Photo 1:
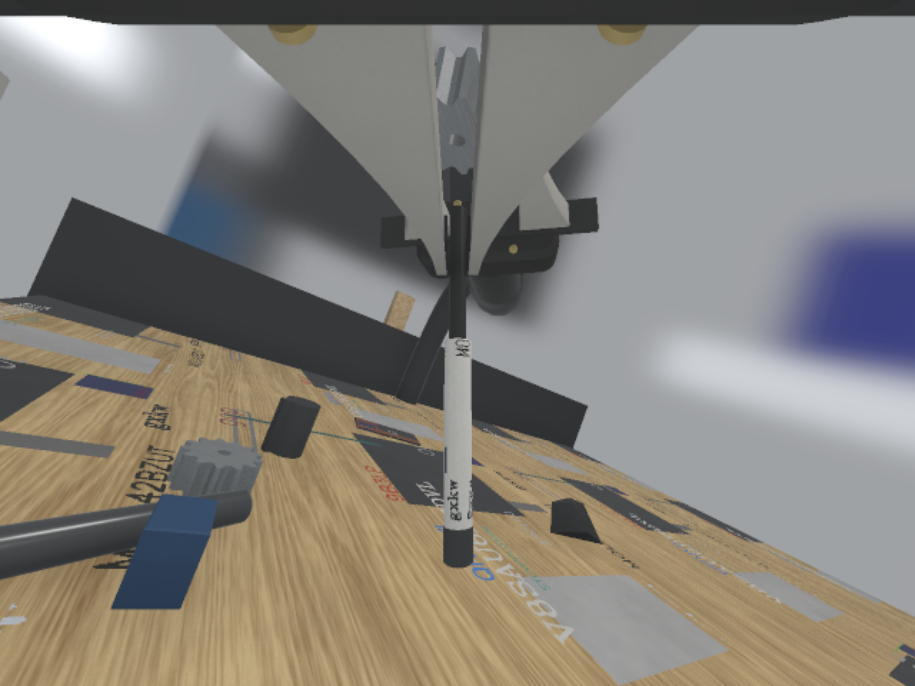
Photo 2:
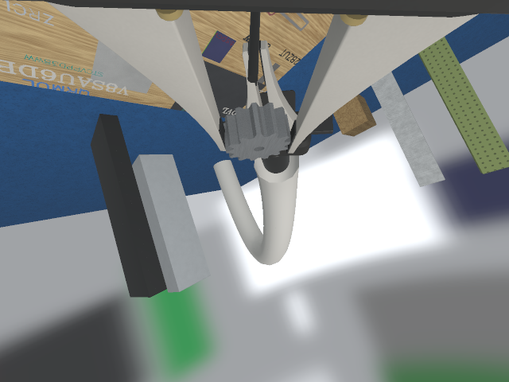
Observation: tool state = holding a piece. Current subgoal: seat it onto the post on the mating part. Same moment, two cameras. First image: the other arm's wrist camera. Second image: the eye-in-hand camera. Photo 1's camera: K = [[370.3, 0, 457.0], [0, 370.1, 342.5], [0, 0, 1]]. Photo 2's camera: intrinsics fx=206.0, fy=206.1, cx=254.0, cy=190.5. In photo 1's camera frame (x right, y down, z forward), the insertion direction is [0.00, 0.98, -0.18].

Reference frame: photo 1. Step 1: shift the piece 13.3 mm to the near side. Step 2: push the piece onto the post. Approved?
Not yet. That move goes the wrong way. Swing the piece's rear end 10 deg left and 3 deg to the far side, pivoting on its leading end. Shift the piece 13.3 mm to the far side. Then guide it straight on.
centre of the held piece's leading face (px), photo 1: [456, 140]
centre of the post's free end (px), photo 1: [457, 209]
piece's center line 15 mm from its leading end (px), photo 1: [463, 105]
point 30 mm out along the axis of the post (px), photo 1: [457, 143]
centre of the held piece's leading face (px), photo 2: [254, 121]
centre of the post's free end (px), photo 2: [252, 79]
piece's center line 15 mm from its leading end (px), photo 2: [258, 143]
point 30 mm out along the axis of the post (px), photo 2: [250, 125]
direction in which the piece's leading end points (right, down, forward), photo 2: [-0.15, -0.97, 0.18]
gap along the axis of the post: 20.4 mm
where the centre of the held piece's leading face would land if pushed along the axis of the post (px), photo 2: [255, 93]
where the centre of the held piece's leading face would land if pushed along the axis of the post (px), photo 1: [456, 190]
